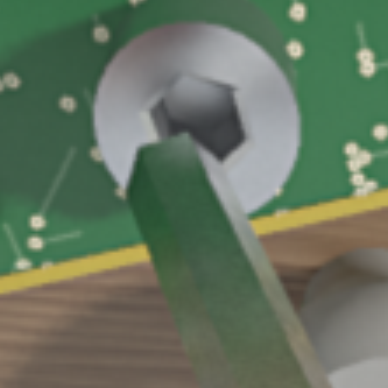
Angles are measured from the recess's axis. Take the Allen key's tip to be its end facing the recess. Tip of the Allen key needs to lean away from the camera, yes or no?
Yes

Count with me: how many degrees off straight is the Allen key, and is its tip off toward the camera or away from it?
4 degrees, toward the camera.

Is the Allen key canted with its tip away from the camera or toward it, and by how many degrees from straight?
Tip toward the camera, 4°

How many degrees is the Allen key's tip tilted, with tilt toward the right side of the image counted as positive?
-16°

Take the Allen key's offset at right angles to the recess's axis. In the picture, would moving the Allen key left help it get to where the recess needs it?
No

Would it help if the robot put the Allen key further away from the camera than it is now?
No

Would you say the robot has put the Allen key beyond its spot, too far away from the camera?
Yes

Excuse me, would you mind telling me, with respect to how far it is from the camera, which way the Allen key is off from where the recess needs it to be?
Too far from the camera
